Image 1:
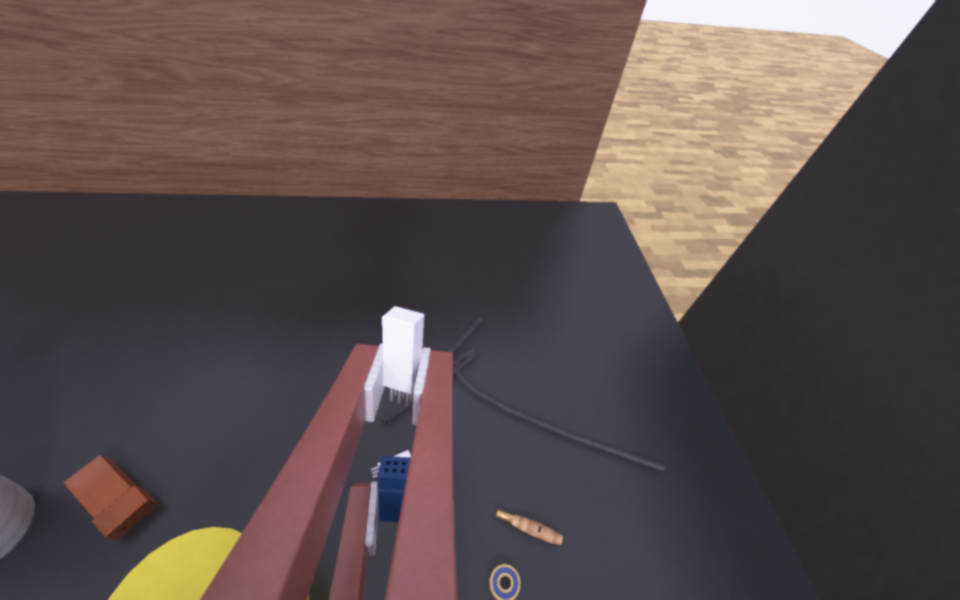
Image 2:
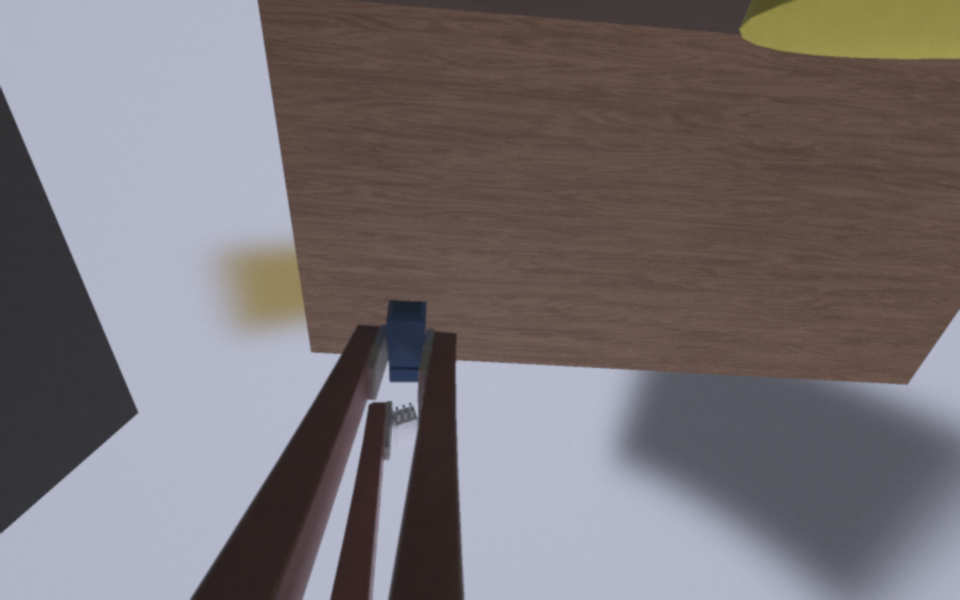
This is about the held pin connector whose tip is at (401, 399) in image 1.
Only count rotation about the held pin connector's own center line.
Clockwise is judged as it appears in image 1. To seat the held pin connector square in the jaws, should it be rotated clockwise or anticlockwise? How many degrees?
18° anticlockwise
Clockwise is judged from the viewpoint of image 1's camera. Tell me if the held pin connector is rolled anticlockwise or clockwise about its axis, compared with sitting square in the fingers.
clockwise
